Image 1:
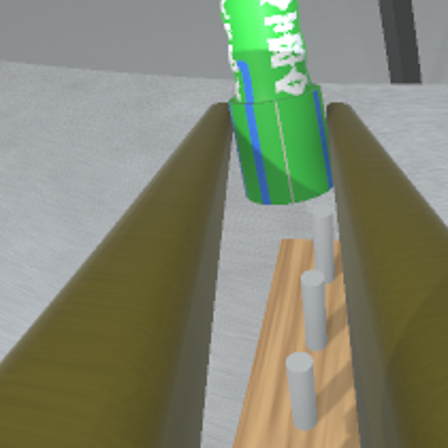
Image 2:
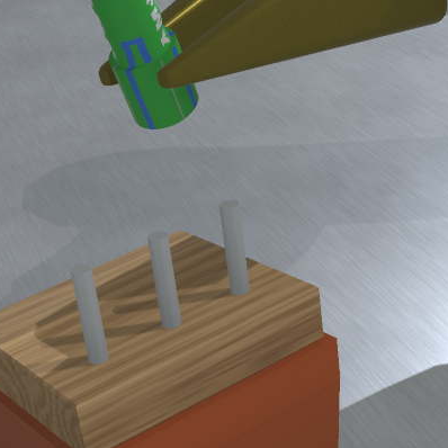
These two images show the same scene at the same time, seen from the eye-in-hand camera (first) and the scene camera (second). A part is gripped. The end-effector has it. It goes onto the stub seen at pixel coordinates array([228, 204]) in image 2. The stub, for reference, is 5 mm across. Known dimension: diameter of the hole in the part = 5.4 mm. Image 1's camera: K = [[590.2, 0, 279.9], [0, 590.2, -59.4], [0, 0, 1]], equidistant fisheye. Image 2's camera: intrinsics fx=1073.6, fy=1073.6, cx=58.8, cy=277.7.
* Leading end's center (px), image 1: (291, 189)
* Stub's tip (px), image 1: (299, 361)
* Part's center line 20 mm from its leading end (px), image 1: (271, 78)
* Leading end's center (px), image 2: (166, 107)
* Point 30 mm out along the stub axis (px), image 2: (214, 90)
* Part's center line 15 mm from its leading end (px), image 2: (145, 56)
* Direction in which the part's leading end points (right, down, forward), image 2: [0.38, 0.66, 0.65]
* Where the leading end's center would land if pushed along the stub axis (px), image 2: (184, 227)
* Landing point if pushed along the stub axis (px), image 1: (300, 301)
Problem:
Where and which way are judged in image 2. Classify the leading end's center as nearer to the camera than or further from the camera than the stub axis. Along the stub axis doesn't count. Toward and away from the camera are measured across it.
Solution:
Nearer
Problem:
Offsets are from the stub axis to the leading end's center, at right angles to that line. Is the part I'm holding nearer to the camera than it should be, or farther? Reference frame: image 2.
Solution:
It's nearer than it should be.
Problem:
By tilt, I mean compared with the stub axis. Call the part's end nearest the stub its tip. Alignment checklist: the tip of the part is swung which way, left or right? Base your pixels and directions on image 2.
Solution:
right
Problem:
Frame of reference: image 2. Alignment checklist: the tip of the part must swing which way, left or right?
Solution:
left
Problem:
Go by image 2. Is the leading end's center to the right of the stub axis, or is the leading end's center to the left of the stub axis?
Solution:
Left
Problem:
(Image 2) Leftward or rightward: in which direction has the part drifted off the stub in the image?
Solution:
Leftward
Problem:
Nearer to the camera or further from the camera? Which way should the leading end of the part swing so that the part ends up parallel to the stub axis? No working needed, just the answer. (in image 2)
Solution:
Nearer
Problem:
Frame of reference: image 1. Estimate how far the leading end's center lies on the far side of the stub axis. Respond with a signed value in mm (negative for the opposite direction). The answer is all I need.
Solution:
15.6
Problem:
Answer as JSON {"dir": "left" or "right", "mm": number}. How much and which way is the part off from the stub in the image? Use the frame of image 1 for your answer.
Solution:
{"dir": "right", "mm": 1.2}
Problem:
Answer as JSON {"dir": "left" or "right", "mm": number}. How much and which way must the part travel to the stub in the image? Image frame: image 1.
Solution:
{"dir": "left", "mm": 1.2}
